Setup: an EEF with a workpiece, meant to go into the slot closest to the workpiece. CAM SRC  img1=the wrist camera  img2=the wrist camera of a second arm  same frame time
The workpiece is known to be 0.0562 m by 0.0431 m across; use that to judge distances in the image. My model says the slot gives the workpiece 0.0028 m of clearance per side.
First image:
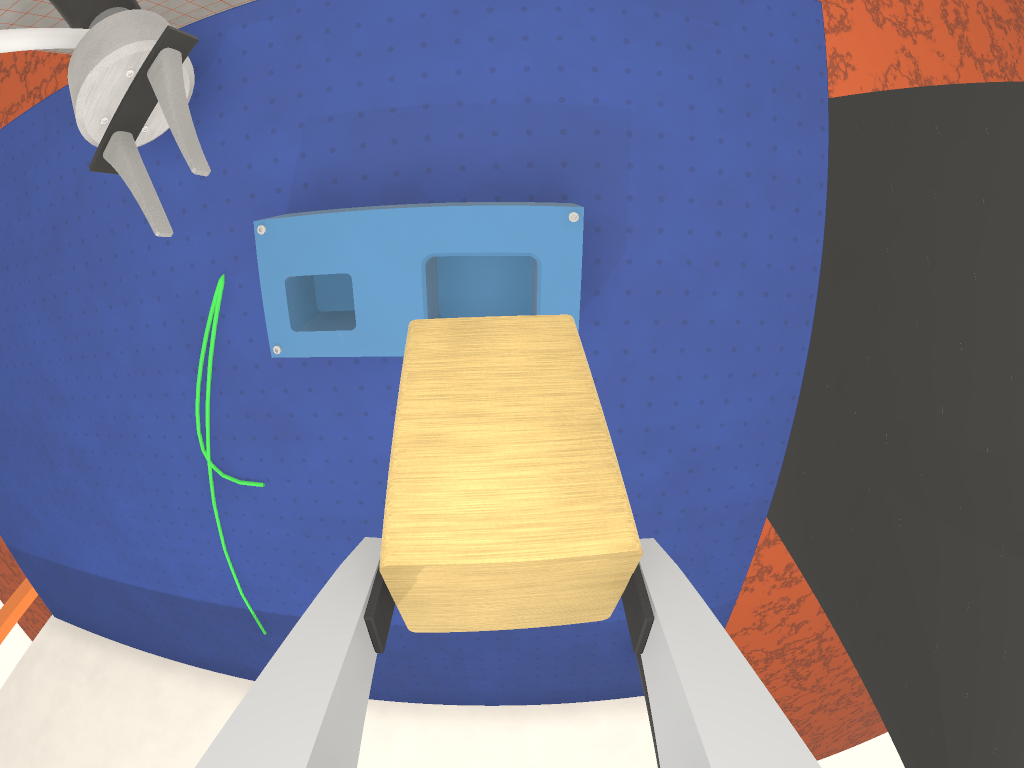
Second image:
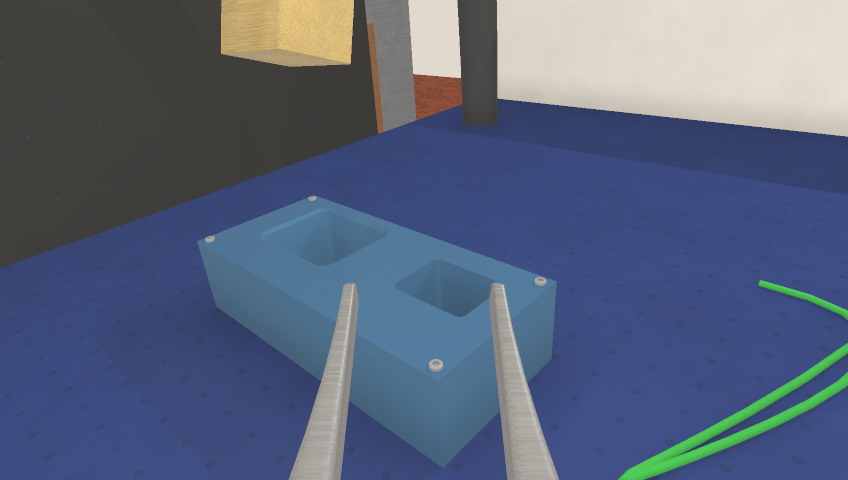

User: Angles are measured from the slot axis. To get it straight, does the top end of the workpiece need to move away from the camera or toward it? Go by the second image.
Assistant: Toward

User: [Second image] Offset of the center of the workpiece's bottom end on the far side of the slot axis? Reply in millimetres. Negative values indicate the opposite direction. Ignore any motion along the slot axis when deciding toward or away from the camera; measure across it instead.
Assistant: 8.1

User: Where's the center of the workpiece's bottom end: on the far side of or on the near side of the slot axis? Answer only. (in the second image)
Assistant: far side

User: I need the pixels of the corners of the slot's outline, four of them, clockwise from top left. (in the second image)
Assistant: [260, 234], [324, 207], [390, 231], [323, 265]

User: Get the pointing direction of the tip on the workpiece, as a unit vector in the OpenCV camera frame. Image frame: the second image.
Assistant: [-0.09, 0.98, 0.19]

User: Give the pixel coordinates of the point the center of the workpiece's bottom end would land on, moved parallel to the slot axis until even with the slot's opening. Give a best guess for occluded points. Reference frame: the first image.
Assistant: [498, 299]

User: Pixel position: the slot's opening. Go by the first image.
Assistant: [481, 299]

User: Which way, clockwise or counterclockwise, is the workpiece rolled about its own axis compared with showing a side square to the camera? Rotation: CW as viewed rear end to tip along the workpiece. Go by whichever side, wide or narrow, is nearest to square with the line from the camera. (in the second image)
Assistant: counterclockwise

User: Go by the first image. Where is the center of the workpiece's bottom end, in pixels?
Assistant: [492, 366]

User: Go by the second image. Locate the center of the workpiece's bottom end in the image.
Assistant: [285, 58]

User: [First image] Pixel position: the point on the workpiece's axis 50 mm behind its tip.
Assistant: [501, 477]

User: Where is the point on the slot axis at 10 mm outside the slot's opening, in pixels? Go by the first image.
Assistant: [480, 304]

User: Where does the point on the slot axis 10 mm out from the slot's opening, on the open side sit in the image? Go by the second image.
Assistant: [321, 218]

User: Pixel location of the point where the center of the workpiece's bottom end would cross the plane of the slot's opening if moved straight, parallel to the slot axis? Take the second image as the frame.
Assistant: [314, 229]

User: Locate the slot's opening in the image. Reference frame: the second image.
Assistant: [324, 233]

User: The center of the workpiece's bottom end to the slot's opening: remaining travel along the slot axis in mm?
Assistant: 98.0 mm

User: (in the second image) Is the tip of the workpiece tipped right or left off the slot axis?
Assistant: left

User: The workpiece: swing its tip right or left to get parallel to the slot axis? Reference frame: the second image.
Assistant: right

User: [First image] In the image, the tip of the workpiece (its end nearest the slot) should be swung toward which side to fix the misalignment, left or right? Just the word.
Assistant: right

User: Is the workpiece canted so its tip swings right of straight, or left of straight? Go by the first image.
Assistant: Left
